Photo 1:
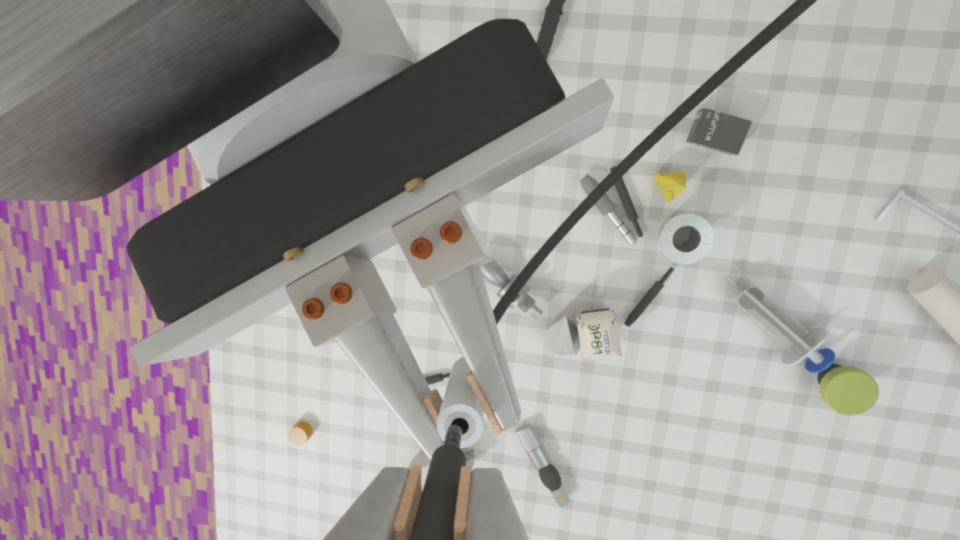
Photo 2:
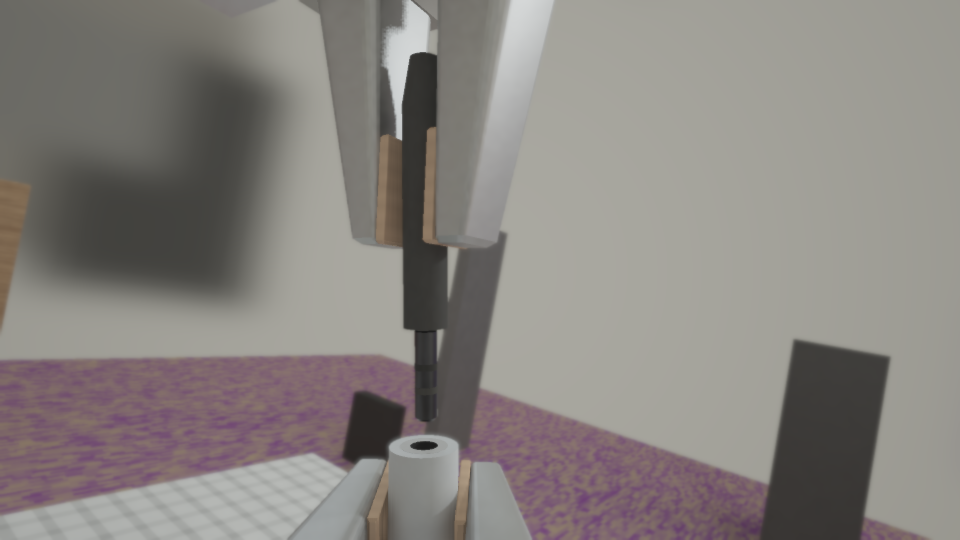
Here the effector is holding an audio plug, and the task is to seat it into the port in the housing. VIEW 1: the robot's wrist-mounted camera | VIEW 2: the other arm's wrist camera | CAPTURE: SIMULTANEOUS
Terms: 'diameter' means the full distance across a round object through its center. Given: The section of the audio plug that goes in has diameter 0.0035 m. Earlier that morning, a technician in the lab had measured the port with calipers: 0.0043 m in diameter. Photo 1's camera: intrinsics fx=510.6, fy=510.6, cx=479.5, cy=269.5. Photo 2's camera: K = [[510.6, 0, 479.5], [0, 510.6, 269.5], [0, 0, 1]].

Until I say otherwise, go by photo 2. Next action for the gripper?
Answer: Shift the audio plug 1.1 mm away from the camera. Then slide it straight in.
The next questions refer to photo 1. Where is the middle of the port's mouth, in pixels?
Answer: (459, 426)
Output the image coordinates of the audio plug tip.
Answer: (454, 431)
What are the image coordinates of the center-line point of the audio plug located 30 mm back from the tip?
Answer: (439, 506)
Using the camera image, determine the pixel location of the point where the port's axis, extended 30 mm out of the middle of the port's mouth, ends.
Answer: (447, 501)
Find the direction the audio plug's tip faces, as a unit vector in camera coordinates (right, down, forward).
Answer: [0.03, -0.10, 0.99]
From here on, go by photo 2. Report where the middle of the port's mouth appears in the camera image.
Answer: (424, 445)
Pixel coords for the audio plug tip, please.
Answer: (426, 419)
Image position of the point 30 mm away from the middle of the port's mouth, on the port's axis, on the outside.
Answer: (427, 250)
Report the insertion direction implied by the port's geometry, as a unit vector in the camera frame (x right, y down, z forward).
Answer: [-0.02, 1.00, -0.01]
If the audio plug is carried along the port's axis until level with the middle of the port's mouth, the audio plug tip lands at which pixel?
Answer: (425, 448)
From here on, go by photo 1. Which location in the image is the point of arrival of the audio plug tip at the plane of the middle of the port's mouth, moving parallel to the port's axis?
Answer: (456, 423)
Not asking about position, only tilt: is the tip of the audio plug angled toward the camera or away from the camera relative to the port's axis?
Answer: Away
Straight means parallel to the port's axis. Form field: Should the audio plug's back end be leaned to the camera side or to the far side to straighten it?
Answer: The back end should be leaned 2° to the far side.
